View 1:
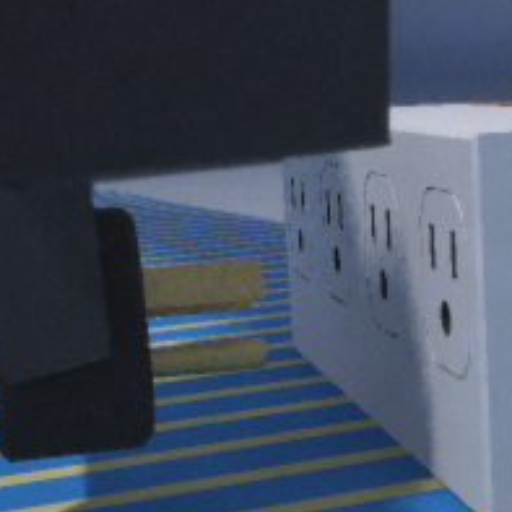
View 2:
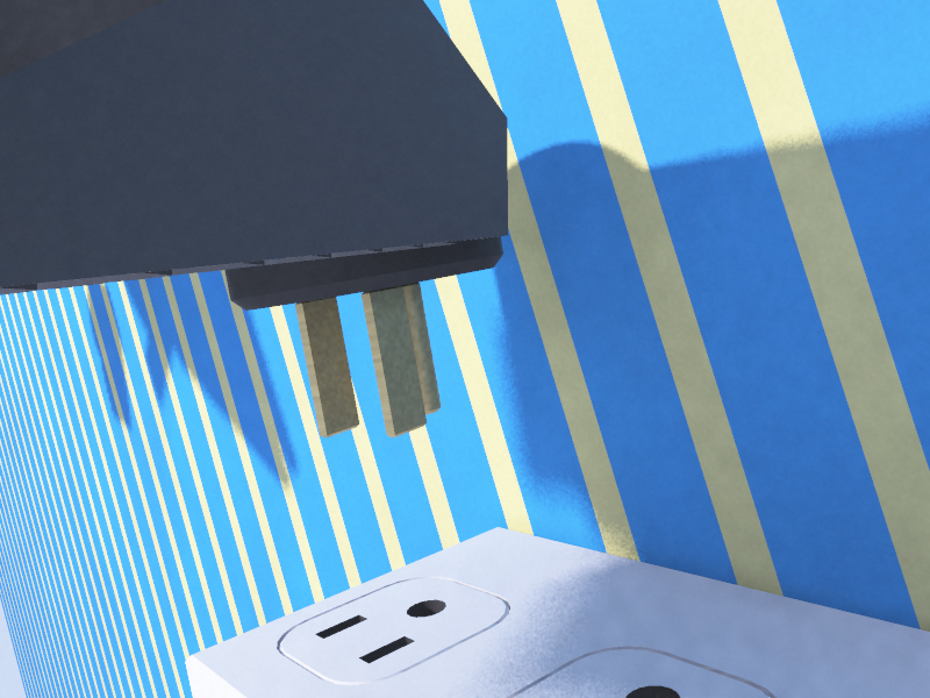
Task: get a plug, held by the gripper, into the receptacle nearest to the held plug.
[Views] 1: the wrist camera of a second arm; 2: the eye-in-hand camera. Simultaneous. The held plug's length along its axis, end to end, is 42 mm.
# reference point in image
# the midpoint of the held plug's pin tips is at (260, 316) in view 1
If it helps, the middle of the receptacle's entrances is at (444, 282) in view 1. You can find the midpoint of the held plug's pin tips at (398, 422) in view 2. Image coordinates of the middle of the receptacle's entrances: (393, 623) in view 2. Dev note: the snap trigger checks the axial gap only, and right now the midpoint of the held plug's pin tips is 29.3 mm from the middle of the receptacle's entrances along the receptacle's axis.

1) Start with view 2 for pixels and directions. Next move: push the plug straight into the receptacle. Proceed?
No. Turn the plug 15 degrees clockwise, as seen from its tail end. Move the plug 6 mm left and 2 mm away from the camera. Then guide it straight in.
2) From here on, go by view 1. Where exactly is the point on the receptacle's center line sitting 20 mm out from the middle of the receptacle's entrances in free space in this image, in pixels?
(322, 292)
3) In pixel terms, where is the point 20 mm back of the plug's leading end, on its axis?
(133, 327)
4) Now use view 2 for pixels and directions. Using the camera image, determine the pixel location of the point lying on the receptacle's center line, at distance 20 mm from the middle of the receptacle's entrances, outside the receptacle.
(369, 490)
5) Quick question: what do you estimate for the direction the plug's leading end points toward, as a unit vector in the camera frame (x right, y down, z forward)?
[0.17, 0.98, 0.11]
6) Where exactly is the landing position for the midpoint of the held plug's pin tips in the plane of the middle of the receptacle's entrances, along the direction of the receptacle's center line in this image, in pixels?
(433, 621)
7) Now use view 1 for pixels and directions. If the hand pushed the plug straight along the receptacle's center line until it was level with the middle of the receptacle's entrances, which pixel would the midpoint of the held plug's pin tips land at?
(437, 301)
